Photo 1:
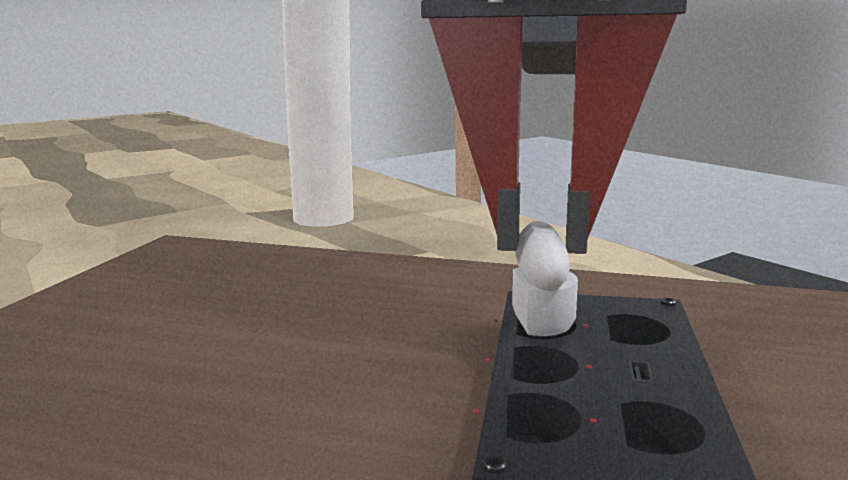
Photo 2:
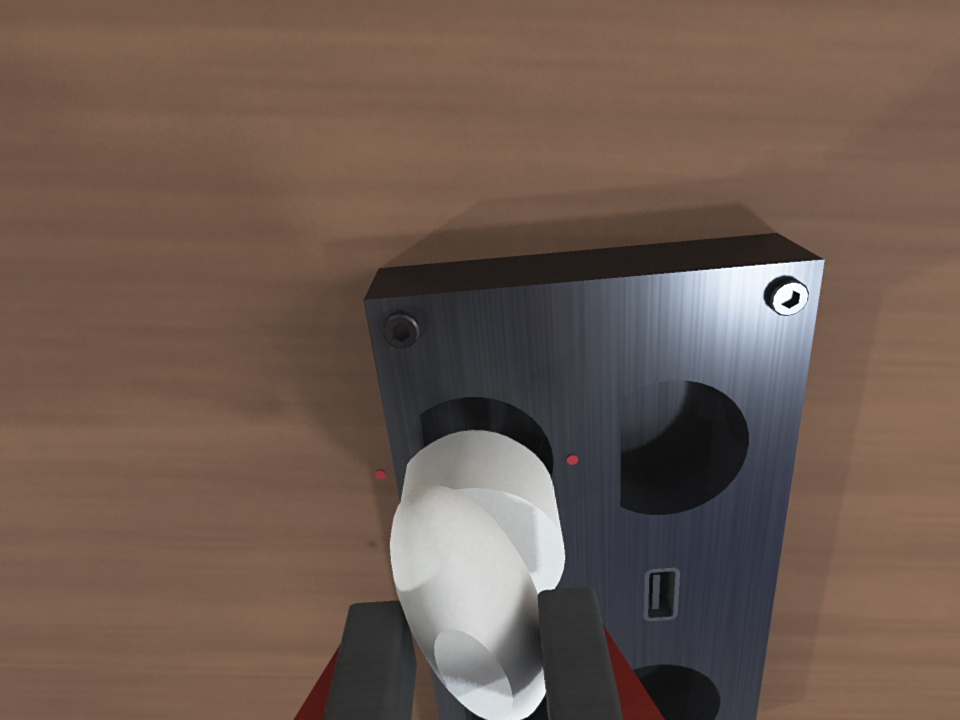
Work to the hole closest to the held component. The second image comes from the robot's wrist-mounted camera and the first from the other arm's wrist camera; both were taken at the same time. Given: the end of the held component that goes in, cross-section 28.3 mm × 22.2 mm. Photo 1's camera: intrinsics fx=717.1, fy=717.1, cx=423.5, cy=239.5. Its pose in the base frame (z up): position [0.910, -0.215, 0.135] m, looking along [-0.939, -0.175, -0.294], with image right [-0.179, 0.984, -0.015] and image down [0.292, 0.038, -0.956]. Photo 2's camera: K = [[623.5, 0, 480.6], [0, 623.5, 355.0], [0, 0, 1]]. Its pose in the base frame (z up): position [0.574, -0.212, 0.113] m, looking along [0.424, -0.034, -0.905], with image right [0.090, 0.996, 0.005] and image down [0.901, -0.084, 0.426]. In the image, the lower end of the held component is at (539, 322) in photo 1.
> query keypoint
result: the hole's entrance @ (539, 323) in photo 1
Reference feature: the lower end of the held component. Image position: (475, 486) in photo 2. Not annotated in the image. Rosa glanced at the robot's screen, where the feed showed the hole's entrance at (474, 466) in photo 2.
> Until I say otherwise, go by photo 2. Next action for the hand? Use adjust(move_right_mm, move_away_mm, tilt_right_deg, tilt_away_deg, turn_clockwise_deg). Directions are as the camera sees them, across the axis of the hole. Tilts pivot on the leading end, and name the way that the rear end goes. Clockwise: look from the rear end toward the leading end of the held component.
adjust(-0.3, -3.3, 0, 0, 17)
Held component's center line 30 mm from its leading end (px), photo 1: (541, 250)
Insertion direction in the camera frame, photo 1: [0.02, 0.96, 0.29]
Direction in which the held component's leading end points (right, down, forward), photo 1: [0.02, 0.96, 0.29]
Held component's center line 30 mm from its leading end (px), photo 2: (474, 617)
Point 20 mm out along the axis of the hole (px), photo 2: (473, 541)
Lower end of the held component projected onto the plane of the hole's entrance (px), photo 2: (475, 481)
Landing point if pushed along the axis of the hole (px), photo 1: (538, 326)
